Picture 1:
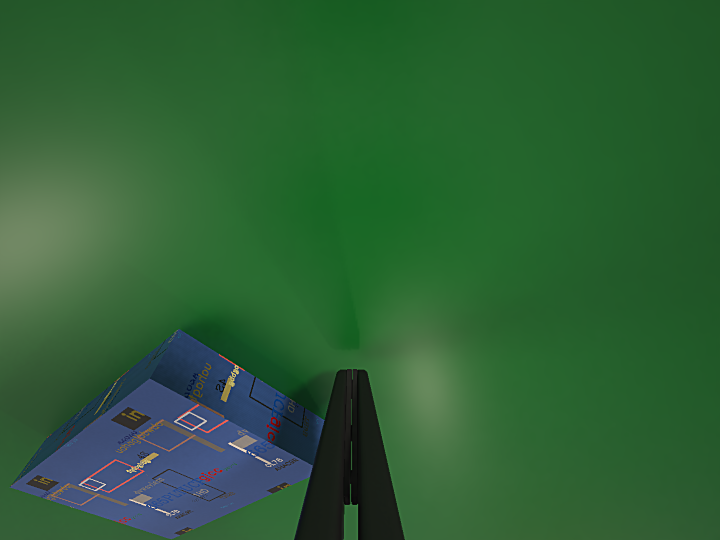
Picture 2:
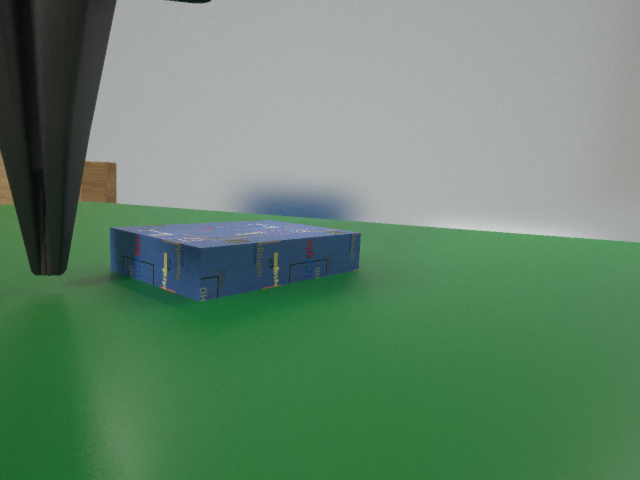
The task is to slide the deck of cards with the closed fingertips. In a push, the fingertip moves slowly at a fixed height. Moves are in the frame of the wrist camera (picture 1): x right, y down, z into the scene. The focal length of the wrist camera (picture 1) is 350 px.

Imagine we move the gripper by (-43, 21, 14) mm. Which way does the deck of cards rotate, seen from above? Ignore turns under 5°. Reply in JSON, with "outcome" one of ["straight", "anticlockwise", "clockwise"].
{"outcome": "straight"}
